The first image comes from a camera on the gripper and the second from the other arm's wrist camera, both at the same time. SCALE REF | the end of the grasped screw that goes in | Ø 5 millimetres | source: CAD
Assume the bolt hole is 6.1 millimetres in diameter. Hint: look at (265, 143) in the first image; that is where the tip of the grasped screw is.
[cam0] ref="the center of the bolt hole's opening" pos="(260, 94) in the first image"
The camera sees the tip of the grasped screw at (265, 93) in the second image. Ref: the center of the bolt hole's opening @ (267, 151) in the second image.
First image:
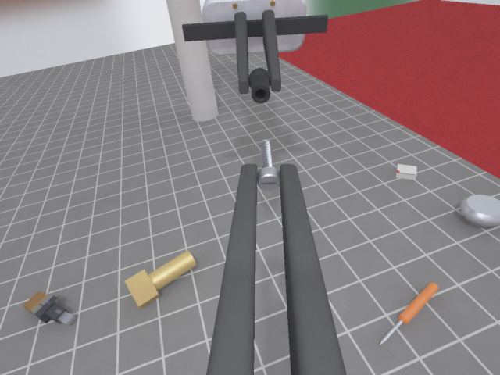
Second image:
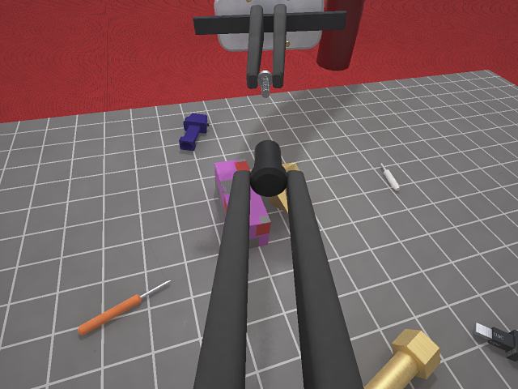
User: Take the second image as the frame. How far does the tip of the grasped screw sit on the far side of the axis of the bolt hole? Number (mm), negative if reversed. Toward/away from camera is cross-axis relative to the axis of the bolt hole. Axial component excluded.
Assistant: -3
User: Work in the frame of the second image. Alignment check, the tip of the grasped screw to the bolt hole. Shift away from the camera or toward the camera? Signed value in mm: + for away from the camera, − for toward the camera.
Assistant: +3
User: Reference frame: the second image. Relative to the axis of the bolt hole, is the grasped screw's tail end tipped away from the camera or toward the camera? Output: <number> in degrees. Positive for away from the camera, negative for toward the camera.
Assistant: +1
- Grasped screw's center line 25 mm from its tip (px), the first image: (268, 180)
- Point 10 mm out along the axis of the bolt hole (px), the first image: (261, 102)
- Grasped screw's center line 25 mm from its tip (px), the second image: (265, 78)
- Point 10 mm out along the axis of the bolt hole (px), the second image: (267, 139)
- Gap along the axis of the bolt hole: 55 mm
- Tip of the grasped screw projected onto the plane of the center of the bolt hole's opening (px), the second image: (267, 145)
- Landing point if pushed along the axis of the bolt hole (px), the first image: (260, 90)
